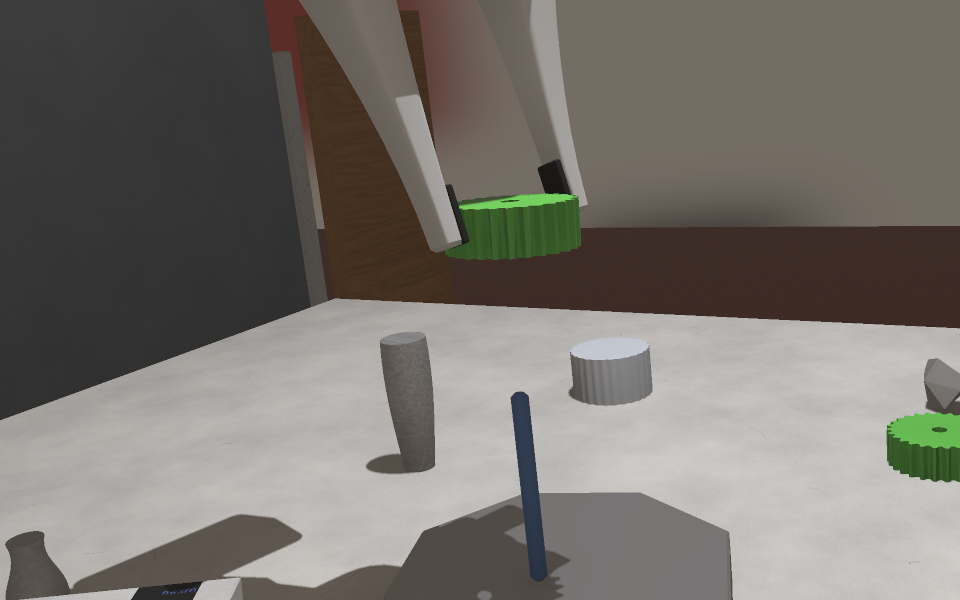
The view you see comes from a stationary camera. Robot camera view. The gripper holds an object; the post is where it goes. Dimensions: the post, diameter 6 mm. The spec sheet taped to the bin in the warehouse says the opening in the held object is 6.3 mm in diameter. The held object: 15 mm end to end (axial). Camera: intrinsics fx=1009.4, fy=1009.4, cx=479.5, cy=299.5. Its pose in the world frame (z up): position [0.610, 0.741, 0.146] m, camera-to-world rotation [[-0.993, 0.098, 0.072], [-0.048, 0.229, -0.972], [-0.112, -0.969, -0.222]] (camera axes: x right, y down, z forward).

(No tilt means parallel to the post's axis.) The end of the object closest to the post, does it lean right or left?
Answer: It leans left.
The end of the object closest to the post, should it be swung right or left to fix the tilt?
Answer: It should be swung right.
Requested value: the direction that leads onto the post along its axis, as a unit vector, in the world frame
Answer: [0.00, 0.00, -1.00]
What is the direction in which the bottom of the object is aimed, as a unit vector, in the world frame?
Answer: [0.04, 0.04, -1.00]
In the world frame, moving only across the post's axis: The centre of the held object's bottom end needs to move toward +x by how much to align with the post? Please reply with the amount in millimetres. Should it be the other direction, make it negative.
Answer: 2.9
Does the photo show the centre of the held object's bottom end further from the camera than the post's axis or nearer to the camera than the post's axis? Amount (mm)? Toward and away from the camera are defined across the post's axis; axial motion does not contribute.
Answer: 3.0 mm further
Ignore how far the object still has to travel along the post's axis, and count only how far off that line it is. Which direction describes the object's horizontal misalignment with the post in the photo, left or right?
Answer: Right
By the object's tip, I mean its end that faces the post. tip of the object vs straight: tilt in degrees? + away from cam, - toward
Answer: -2°
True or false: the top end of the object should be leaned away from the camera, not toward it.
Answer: False
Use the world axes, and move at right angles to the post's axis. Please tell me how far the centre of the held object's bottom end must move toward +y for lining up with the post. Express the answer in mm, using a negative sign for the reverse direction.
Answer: 3.1
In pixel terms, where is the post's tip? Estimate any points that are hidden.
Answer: (519, 393)
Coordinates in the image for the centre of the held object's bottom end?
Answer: (513, 248)
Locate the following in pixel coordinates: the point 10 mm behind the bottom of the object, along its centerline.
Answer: (510, 217)
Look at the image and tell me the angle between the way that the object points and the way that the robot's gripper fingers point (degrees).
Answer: 17
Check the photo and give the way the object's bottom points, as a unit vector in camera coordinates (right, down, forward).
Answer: [0.07, 0.98, 0.19]
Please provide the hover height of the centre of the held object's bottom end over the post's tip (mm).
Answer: 47.0
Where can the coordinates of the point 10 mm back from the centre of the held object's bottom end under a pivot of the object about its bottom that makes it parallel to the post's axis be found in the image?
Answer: (509, 217)
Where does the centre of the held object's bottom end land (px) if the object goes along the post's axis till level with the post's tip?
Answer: (528, 389)
